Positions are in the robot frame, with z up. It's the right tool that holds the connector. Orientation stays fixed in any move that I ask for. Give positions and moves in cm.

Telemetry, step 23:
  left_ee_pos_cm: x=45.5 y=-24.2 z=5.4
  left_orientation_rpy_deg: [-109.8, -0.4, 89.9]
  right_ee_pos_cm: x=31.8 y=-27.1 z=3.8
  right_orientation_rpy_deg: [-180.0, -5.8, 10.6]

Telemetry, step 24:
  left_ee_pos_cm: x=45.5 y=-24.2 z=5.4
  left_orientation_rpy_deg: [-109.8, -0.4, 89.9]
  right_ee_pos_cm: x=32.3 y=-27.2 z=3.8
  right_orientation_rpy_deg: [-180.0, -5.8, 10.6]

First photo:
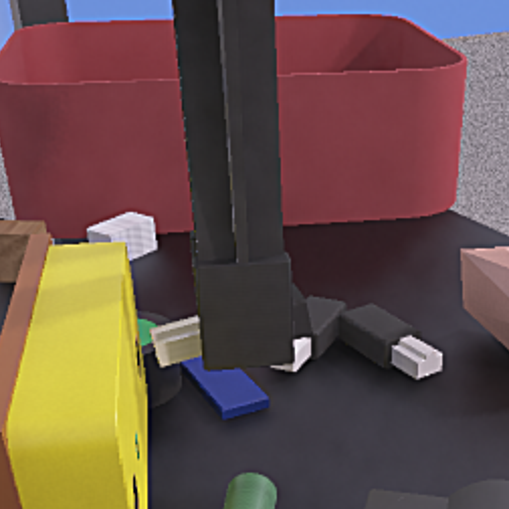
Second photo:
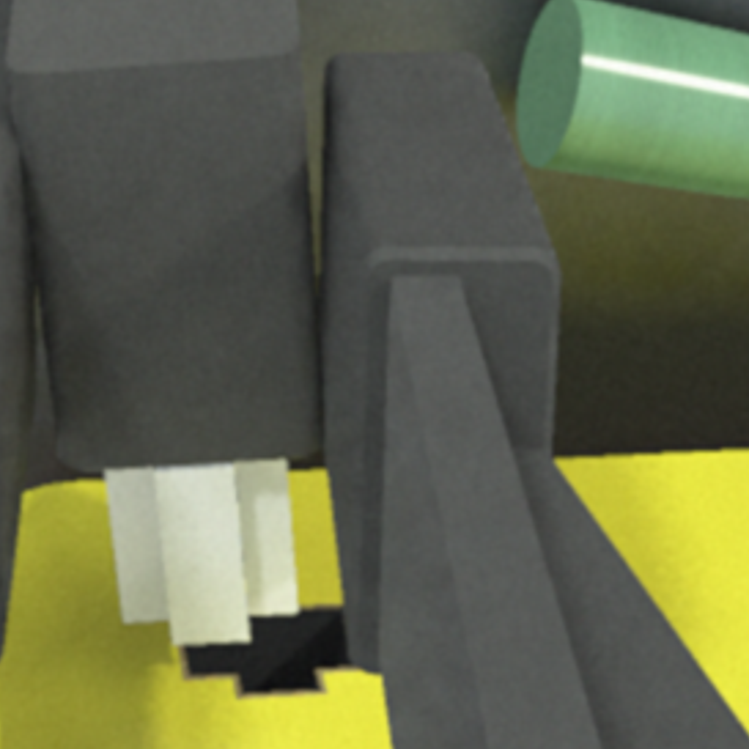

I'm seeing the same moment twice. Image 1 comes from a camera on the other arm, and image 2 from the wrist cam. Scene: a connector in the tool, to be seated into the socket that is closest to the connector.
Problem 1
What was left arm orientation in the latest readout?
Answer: [-109.8, -0.4, 89.9]

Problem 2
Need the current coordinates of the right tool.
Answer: x=32.3 y=-27.2 z=3.8

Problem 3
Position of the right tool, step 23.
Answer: x=31.8 y=-27.1 z=3.8
